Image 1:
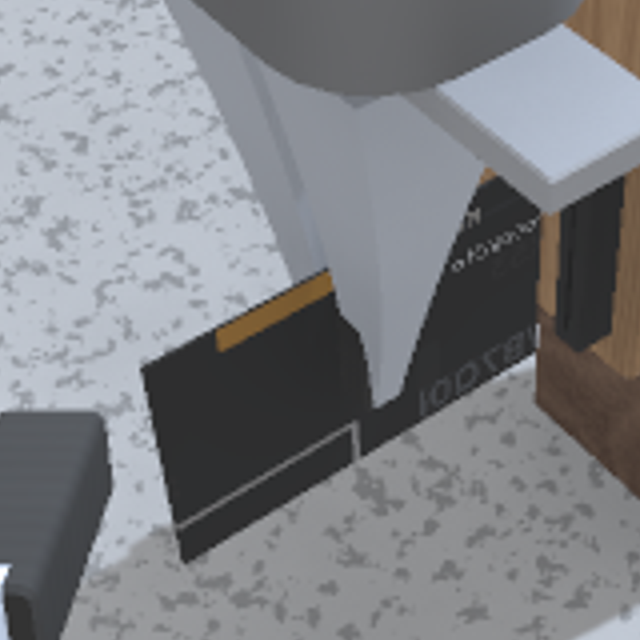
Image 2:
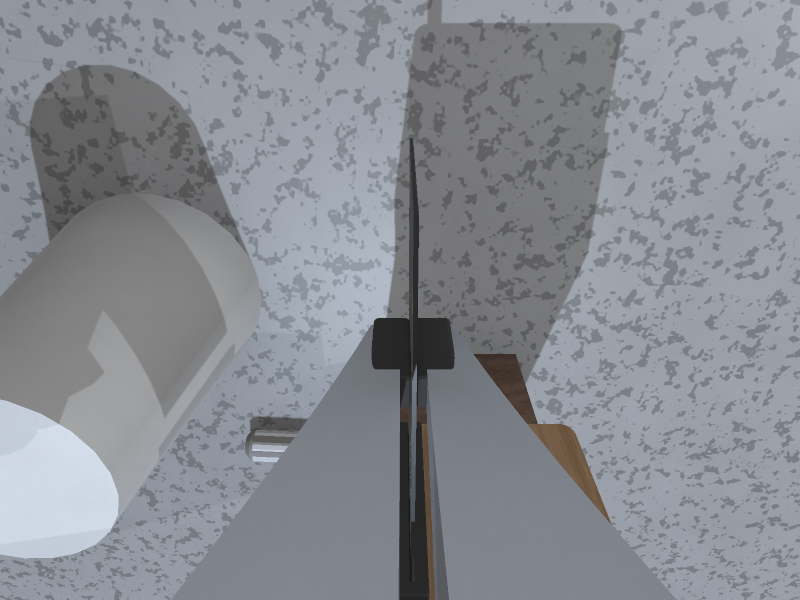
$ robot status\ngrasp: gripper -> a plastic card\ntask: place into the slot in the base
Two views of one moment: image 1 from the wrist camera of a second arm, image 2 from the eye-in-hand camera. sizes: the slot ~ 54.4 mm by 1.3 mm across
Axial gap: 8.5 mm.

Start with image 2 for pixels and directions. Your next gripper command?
It's lined up and straight, so guide it straight in.

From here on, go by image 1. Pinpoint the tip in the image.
[539, 257]

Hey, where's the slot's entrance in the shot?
[571, 239]

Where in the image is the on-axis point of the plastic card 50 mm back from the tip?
[331, 376]

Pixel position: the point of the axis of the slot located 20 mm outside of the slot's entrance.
[494, 283]

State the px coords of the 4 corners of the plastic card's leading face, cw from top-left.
[542, 156], [545, 159], [536, 348], [533, 345]

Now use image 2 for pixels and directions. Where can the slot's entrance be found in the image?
[410, 493]

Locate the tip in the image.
[410, 472]

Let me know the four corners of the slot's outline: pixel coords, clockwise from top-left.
[407, 430], [411, 430], [414, 577], [409, 577]

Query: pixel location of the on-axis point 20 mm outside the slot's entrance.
[411, 441]

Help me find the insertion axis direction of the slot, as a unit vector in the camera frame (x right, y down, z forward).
[0.00, 0.87, 0.49]

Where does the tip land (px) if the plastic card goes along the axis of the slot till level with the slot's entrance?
[410, 493]

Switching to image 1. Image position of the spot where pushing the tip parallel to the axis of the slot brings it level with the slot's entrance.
[571, 239]
